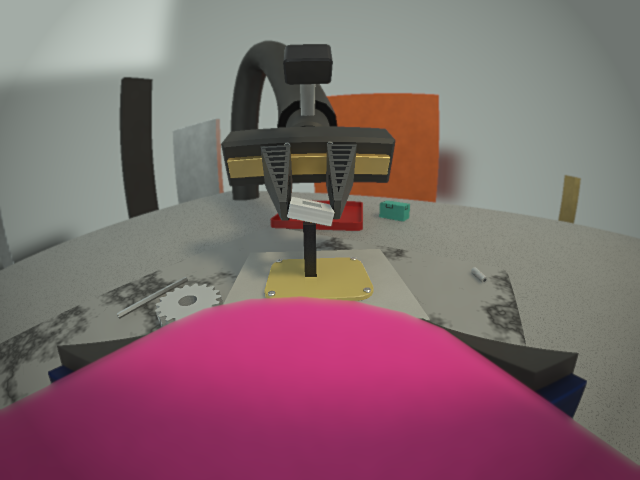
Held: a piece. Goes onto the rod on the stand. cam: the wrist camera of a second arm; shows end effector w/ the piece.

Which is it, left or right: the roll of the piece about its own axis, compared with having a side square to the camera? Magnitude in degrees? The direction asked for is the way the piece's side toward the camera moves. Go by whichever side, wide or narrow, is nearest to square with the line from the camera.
3 degrees right
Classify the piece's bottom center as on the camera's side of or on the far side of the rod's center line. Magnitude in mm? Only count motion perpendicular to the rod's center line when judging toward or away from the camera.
Unclear from this view: probably between 9.0 mm to the camera's side and 1.0 mm to the far side. A closer look or another angle would help.
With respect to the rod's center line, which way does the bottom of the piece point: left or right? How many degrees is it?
13 degrees left
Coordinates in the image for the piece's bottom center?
(309, 217)
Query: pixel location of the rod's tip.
(309, 223)
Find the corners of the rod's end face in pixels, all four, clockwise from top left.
(303, 221), (315, 221), (315, 224), (303, 225)
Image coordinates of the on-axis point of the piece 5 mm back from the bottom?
(310, 209)
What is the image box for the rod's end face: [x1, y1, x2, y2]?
[303, 221, 315, 225]
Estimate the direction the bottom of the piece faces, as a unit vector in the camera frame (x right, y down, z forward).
[-0.22, 0.93, 0.30]
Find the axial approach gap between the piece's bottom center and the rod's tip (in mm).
4.8
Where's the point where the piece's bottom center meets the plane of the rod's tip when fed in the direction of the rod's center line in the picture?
(309, 224)
